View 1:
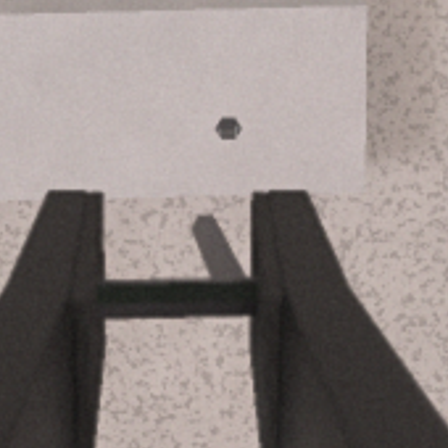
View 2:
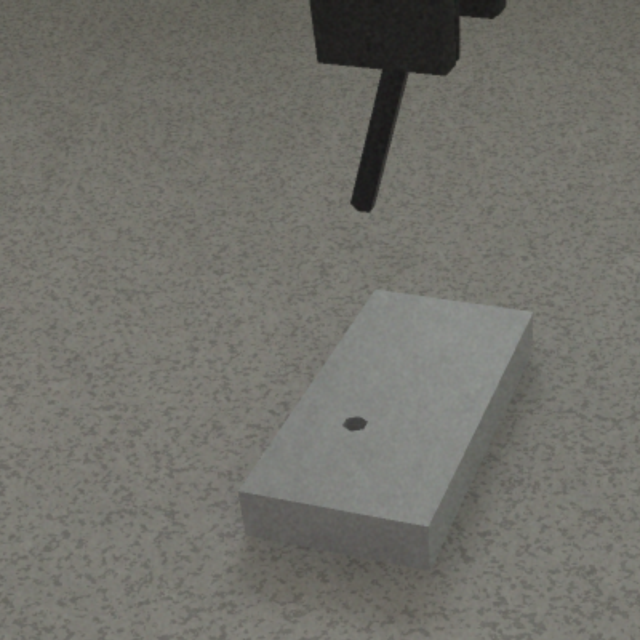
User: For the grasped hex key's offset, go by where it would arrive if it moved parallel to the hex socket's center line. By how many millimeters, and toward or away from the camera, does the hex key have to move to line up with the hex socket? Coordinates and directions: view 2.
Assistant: 3.9 mm toward the camera.

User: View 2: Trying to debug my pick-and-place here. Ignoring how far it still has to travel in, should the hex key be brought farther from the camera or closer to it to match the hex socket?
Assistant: Closer

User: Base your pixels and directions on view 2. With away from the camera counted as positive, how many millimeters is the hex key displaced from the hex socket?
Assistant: 3.9 mm

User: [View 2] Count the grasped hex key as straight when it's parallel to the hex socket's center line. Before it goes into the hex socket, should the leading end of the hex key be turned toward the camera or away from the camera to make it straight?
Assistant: toward

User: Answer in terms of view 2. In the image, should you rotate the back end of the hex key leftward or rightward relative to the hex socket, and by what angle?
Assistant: Leftward, 15°

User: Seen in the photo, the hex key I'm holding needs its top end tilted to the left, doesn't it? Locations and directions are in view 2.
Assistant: Yes

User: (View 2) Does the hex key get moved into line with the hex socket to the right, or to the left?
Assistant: left

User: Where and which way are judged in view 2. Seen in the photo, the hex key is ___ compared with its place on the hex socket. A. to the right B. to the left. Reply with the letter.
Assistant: A

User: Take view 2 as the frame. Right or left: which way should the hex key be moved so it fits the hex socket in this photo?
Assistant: left
